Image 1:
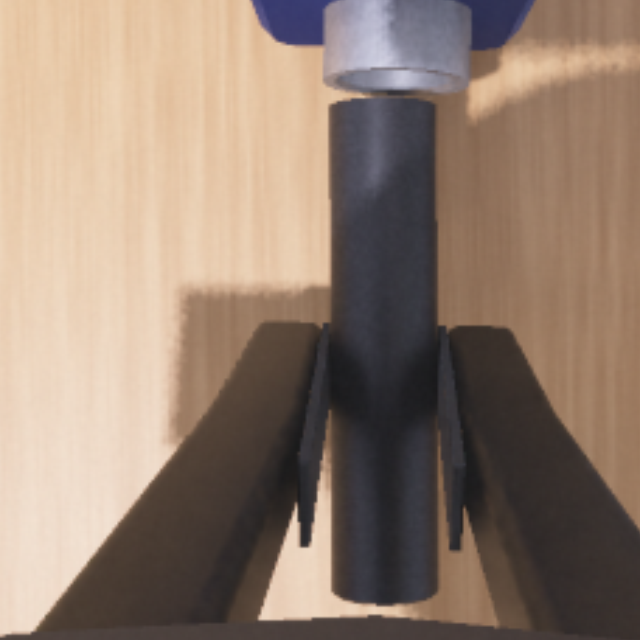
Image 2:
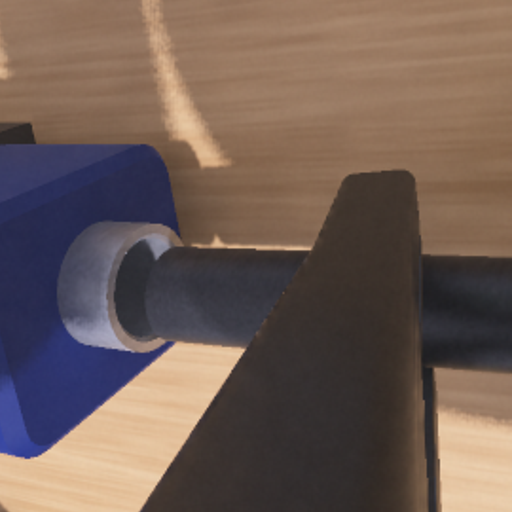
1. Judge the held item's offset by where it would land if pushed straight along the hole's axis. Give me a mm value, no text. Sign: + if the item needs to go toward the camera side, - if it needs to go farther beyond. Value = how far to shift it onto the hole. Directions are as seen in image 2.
2.4
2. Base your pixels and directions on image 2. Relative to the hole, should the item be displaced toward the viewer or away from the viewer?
Toward the viewer
